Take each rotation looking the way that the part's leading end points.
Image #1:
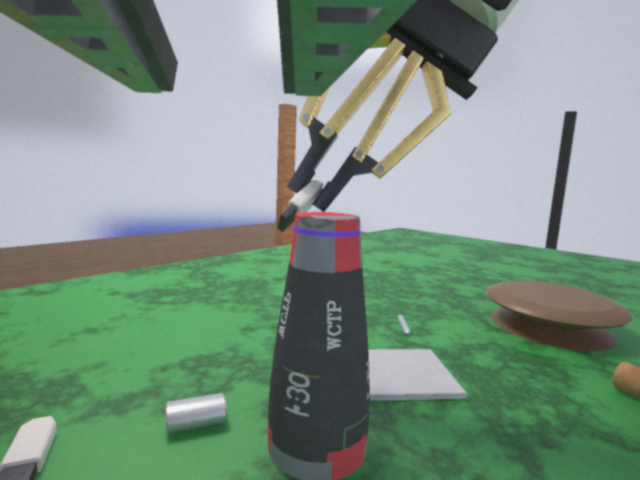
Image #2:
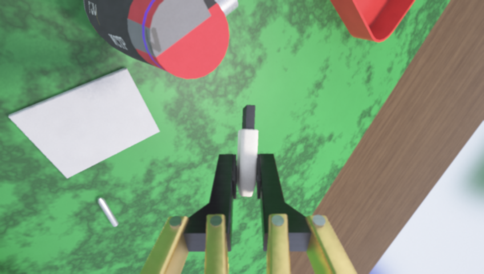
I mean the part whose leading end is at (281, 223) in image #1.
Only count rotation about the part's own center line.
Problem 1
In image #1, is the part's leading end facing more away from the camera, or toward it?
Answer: toward
